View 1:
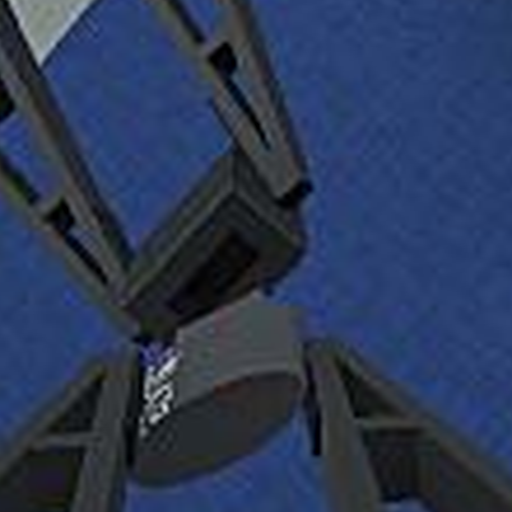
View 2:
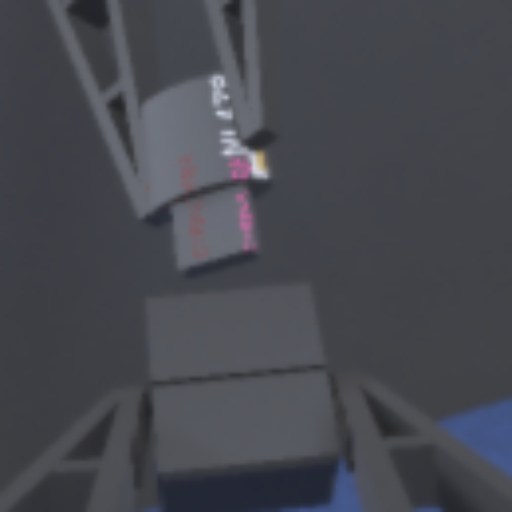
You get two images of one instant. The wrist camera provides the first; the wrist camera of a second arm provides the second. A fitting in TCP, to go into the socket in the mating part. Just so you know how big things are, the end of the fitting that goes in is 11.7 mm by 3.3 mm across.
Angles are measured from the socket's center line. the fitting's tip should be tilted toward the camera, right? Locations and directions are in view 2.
yes
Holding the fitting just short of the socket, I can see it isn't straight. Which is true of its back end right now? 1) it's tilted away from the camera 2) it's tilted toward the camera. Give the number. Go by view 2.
2
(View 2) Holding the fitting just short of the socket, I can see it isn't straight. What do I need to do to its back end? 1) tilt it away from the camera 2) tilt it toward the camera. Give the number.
1
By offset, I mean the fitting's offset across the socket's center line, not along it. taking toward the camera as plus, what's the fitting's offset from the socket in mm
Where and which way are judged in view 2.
-2.5 mm
